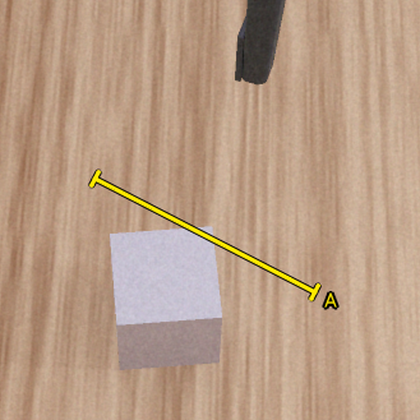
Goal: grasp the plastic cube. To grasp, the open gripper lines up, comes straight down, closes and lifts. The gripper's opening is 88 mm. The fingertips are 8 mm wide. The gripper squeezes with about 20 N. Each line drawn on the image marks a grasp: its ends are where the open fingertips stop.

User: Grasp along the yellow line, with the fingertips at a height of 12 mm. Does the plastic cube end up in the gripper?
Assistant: No.
